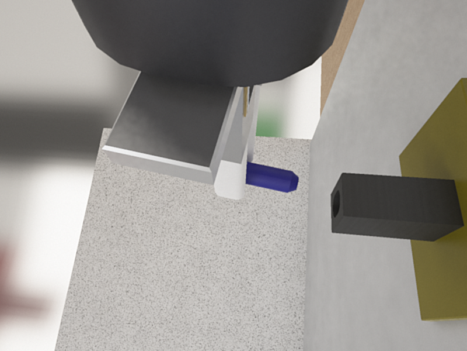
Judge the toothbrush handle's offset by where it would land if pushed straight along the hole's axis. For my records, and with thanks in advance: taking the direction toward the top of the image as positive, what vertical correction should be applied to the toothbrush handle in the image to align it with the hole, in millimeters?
-9 mm
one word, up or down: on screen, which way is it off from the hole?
up
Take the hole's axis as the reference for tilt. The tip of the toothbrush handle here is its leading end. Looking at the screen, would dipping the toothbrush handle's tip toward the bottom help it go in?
No
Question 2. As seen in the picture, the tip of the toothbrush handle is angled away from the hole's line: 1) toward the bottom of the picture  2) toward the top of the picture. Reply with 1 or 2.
1
